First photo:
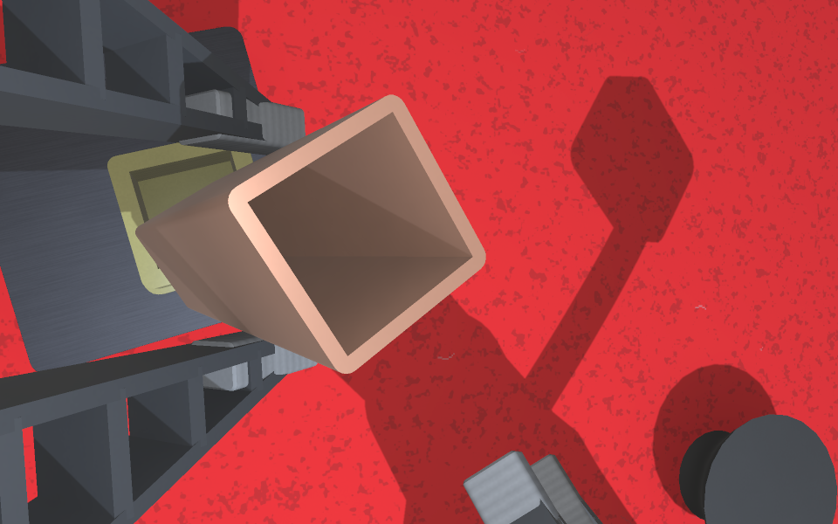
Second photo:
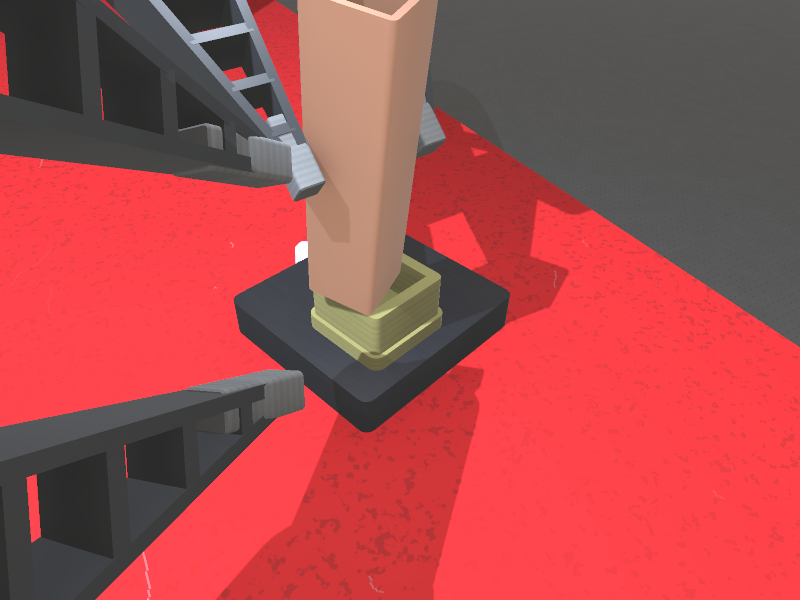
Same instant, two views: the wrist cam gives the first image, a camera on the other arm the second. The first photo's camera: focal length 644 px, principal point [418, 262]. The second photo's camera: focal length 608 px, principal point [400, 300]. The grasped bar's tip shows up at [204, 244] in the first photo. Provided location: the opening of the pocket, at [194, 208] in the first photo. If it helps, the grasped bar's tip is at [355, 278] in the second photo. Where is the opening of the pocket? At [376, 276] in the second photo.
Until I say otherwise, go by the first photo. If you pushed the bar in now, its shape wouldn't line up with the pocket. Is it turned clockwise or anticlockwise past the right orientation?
It's turned anticlockwise past it.
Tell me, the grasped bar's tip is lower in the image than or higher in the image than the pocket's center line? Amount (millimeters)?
lower, 12.0 mm
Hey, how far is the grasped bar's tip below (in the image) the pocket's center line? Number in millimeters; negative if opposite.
12.0
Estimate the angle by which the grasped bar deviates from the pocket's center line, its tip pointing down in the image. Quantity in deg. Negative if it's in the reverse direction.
-2
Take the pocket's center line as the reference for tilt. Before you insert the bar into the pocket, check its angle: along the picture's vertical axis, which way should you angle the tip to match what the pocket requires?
Down
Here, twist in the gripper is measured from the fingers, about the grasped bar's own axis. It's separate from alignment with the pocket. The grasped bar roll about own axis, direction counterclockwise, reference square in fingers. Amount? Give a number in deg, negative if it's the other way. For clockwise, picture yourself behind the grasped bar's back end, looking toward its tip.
30
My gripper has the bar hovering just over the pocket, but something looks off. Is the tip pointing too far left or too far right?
Too far left.
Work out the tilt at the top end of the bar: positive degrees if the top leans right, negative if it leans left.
+12°
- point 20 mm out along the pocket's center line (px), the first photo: [191, 199]
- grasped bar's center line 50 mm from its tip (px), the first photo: [243, 241]
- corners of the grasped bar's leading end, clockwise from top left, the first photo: [131, 230], [218, 178], [270, 258], [190, 312]
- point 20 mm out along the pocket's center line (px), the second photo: [376, 238]
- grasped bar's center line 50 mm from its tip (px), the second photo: [360, 190]
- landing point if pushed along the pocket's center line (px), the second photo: [355, 288]
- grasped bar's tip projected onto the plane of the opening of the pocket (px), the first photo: [205, 245]
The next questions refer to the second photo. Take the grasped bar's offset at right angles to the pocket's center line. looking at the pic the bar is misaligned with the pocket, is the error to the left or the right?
to the left
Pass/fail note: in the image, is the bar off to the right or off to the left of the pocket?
Off to the left
